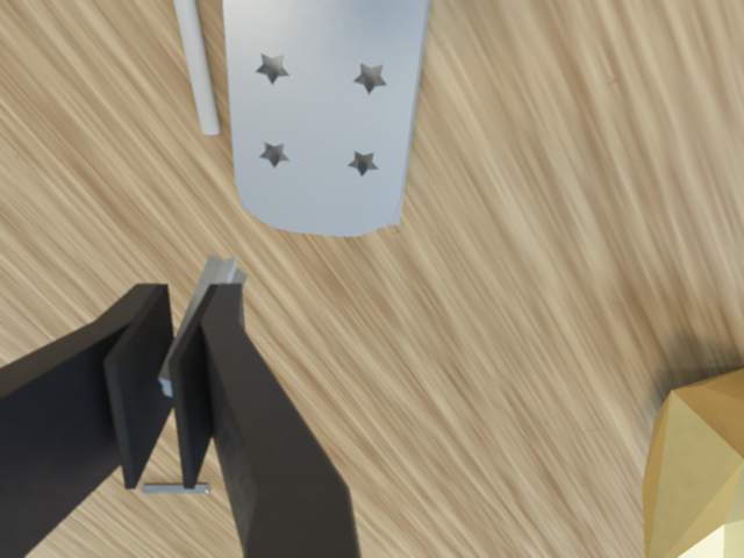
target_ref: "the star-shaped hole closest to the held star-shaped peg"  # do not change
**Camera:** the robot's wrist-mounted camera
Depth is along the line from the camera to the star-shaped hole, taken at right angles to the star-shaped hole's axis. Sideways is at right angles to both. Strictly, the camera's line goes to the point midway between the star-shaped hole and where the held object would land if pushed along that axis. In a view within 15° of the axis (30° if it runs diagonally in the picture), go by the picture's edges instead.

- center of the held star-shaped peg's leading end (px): (225, 268)
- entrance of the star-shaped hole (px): (272, 68)
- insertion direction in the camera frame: [0.07, -0.68, 0.73]
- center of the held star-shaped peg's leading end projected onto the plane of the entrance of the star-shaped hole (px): (291, 67)
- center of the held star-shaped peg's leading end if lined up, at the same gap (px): (197, 269)
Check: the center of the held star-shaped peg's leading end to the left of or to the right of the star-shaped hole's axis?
right
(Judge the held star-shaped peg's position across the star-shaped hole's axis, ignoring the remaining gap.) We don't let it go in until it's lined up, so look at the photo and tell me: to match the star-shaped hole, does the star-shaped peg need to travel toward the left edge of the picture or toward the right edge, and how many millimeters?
Toward the left edge, 5.2 mm
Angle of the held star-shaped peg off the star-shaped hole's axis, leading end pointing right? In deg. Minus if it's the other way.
2
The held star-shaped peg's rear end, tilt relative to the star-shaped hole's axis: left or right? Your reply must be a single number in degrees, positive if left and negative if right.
2
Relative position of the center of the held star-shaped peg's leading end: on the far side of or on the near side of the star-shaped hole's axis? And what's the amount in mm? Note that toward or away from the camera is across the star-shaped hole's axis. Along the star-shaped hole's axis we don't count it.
2.8 mm to the near side
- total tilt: 7 deg
